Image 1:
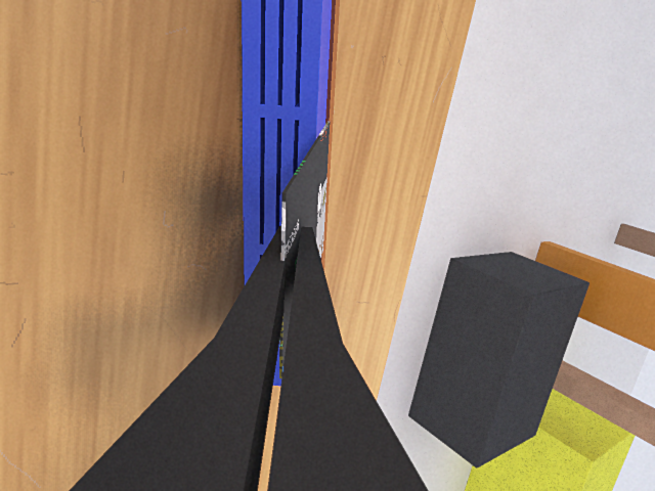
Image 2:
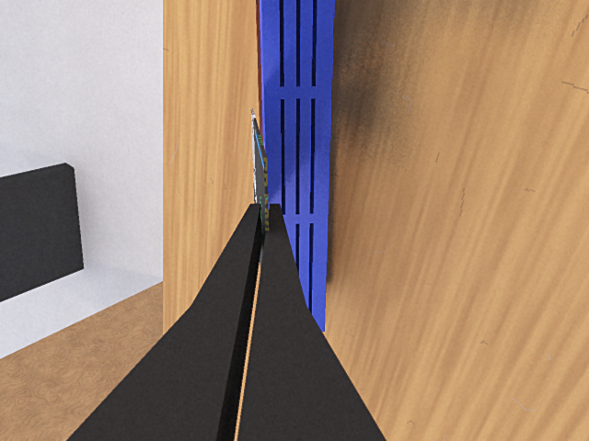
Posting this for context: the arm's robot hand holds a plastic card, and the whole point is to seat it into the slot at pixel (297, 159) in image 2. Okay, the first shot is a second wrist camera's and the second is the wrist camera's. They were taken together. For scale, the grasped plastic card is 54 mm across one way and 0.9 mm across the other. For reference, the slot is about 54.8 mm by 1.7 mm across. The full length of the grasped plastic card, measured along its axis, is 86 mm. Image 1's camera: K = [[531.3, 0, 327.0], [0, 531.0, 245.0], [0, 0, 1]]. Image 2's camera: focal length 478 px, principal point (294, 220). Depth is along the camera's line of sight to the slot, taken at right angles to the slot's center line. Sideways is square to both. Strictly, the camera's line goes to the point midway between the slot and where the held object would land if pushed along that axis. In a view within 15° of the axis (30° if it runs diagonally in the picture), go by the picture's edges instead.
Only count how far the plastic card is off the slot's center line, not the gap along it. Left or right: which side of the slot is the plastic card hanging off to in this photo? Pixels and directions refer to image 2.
left
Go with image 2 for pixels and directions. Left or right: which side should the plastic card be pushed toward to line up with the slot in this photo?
right
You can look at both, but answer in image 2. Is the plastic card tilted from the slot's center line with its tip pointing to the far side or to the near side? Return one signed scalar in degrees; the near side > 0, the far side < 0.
-1.1
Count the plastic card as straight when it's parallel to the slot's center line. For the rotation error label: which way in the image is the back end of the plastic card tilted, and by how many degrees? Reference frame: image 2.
Right, 2.4°
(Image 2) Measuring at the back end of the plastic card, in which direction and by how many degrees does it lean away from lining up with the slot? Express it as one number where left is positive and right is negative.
-2.4°
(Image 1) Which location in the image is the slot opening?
(278, 185)
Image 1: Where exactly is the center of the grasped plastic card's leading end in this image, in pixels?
(325, 188)
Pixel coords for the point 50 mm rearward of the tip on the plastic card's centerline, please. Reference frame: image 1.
(305, 238)
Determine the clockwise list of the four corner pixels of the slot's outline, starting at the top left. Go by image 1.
(277, 120), (281, 120), (279, 244), (275, 244)
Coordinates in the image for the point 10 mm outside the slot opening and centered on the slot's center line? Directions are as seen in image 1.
(274, 192)
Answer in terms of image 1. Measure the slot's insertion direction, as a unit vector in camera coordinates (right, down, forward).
[0.08, -0.39, 0.92]
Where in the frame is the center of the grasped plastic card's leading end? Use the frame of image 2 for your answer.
(254, 169)
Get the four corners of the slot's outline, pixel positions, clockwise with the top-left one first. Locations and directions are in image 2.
(296, 100), (299, 100), (299, 212), (296, 213)
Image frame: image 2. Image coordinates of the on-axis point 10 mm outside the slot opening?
(299, 165)
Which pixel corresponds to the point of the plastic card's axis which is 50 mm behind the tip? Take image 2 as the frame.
(260, 208)
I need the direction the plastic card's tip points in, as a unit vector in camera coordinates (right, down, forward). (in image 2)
[-0.12, -0.37, 0.92]
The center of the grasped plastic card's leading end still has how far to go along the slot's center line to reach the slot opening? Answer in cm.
0.72 cm
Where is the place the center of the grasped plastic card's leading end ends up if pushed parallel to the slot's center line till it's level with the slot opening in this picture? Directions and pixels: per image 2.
(254, 165)
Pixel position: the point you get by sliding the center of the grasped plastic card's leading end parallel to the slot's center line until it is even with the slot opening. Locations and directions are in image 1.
(326, 183)
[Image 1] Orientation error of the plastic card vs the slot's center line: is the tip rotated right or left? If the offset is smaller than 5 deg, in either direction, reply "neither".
neither
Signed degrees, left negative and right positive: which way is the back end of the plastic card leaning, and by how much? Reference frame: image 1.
-1.6°
